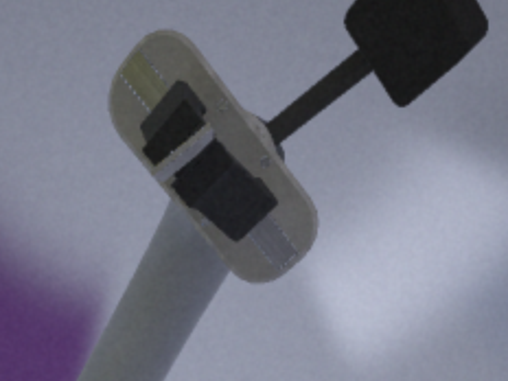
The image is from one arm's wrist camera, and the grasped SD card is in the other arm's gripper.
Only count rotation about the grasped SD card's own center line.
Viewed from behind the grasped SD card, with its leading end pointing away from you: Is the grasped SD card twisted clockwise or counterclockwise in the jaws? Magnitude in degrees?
counterclockwise, 8°

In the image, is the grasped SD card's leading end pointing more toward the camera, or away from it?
toward

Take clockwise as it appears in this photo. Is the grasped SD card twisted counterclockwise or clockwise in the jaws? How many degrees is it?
clockwise, 8°
